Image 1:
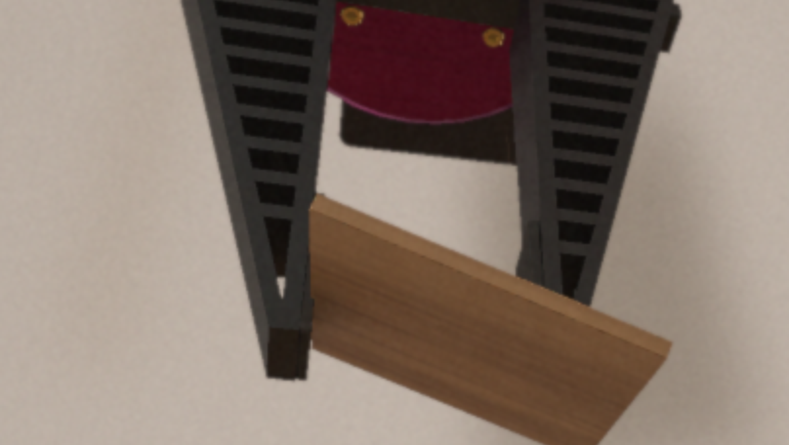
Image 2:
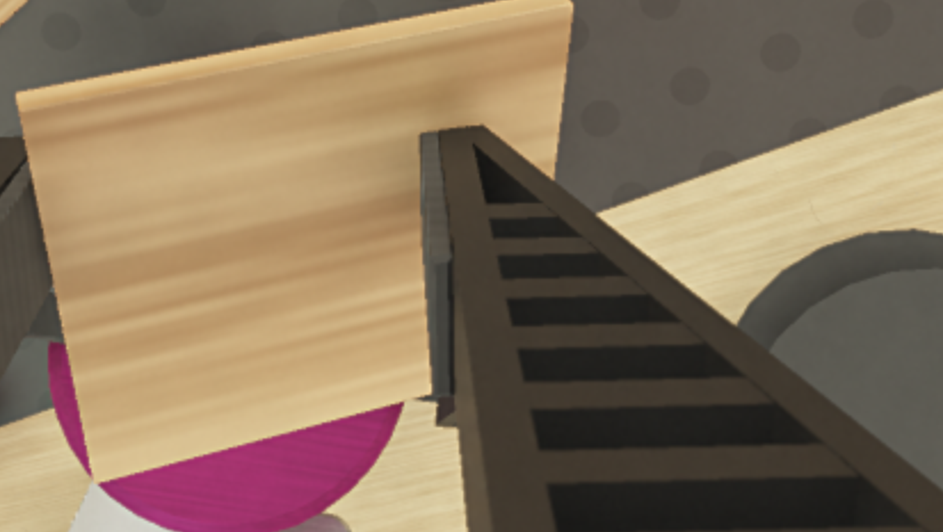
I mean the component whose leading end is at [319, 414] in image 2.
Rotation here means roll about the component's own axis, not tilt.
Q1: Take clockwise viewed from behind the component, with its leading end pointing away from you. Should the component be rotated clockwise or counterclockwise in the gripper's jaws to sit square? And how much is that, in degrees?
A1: 18° clockwise
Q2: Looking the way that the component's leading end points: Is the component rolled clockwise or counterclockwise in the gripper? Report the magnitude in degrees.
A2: 18° counterclockwise
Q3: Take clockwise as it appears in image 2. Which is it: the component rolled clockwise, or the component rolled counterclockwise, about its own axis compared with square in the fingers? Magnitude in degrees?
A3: 18° counterclockwise
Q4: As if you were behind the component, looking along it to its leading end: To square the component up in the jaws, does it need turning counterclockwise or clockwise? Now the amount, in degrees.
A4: 18° clockwise
